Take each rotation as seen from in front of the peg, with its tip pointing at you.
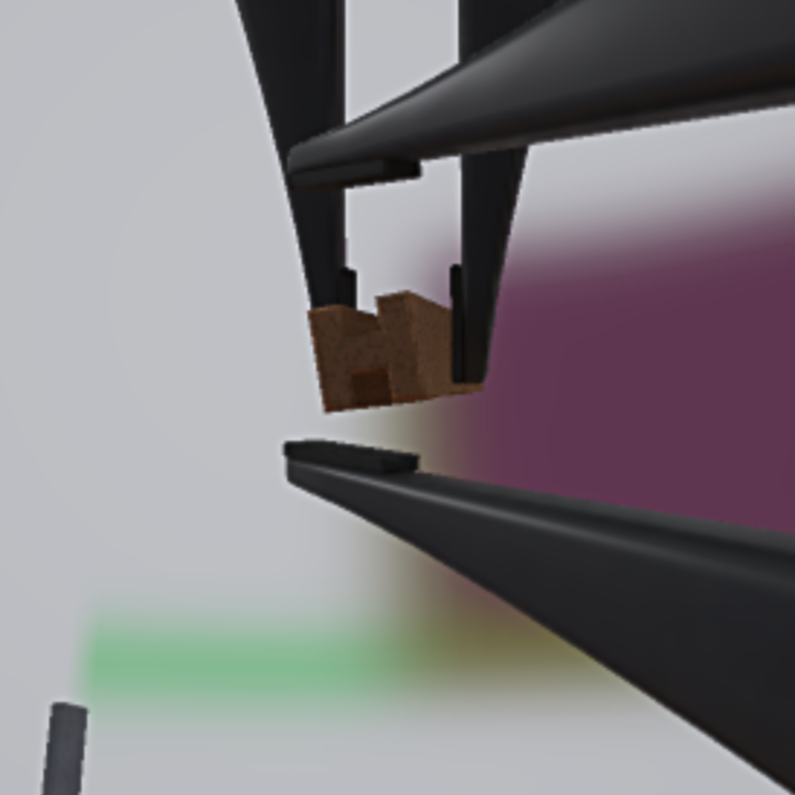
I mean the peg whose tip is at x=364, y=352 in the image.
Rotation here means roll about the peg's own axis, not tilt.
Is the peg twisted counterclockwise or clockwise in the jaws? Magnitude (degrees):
Counterclockwise, 10°

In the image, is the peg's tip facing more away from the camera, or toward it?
Toward
